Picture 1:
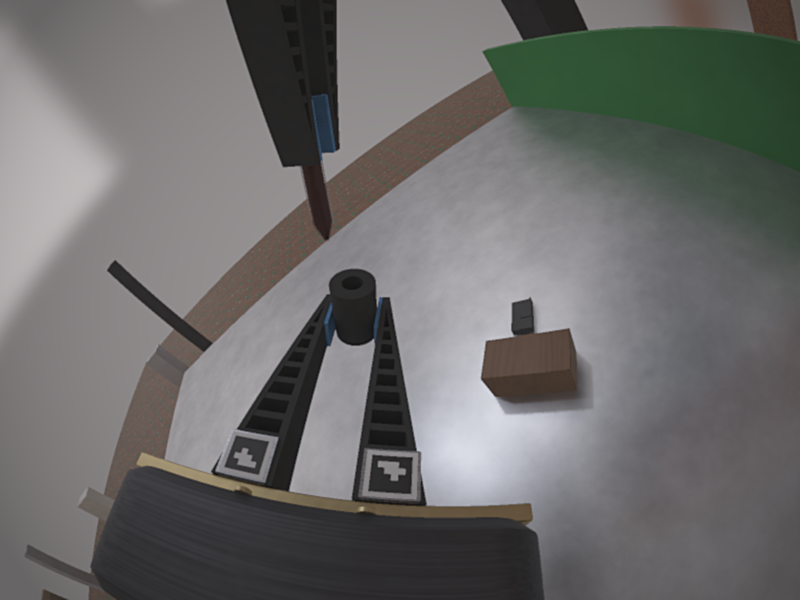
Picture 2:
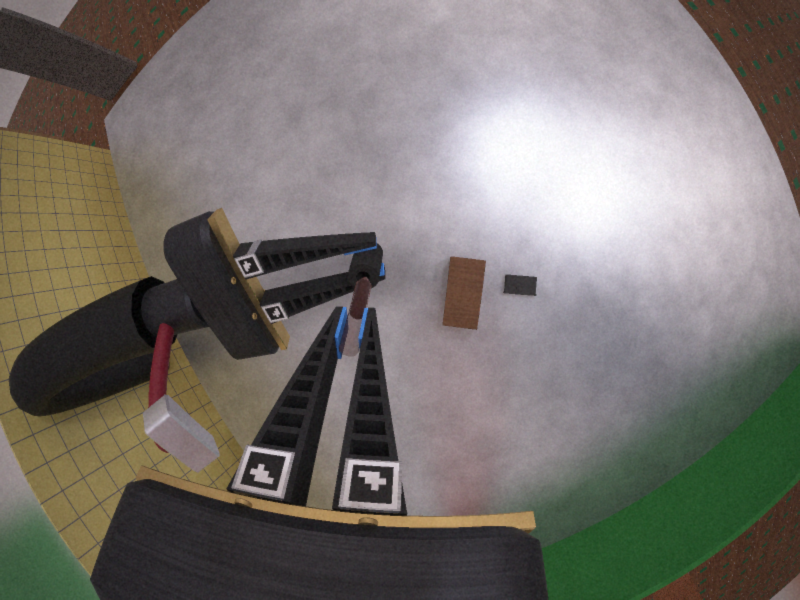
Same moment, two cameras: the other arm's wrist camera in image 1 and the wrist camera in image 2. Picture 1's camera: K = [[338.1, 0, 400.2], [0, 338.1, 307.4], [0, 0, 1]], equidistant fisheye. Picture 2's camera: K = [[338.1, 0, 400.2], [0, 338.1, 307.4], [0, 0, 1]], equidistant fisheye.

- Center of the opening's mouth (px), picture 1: (352, 282)
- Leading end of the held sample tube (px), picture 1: (326, 240)
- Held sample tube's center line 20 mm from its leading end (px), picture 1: (317, 196)
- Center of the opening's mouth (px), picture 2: (363, 277)
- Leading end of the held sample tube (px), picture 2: (365, 278)
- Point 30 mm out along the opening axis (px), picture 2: (356, 308)
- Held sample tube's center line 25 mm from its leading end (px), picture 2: (359, 303)
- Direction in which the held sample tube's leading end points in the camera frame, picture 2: [0.04, -0.59, 0.81]
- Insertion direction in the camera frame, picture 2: [0.04, -0.66, 0.75]
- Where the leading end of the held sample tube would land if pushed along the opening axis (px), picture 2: (368, 262)
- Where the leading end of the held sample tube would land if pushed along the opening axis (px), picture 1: (331, 272)
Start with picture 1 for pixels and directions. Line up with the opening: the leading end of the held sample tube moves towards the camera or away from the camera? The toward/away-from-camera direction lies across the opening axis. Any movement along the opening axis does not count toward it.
Towards
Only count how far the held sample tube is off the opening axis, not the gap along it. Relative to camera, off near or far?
Far
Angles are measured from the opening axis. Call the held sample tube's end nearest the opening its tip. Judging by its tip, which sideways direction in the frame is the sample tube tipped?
Right
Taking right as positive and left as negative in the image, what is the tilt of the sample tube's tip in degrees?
5°
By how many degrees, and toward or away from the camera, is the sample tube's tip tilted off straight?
3 degrees, toward the camera.
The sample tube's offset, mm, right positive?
-8.6 mm
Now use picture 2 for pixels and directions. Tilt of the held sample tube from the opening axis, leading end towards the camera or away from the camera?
Away
